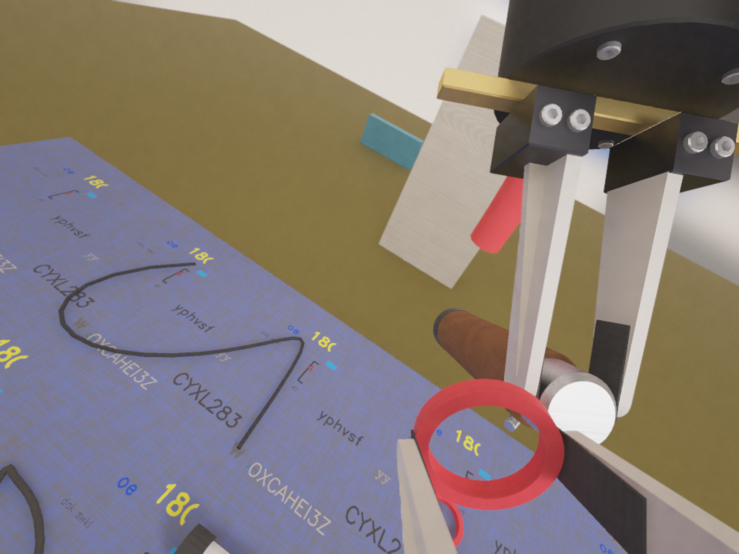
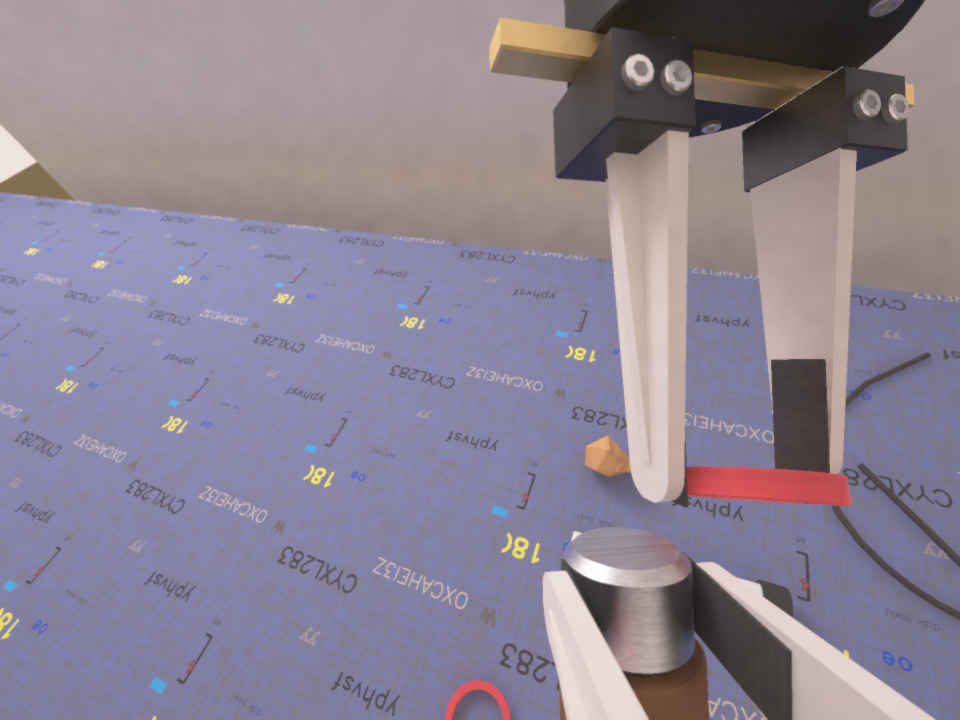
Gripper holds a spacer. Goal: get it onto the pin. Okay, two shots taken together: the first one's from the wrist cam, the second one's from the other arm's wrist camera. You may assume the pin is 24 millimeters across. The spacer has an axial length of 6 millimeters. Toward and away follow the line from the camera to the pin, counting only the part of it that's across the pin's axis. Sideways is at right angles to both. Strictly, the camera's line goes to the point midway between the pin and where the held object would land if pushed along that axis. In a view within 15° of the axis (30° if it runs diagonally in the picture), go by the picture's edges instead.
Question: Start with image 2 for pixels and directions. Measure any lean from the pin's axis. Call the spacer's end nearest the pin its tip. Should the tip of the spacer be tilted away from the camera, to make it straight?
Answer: Yes
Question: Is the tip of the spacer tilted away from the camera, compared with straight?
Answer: No
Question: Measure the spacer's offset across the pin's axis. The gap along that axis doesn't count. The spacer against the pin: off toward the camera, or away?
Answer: away
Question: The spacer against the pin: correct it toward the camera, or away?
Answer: toward the camera
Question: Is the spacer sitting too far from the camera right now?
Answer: Yes
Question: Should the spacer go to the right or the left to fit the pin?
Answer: It should go to the left.
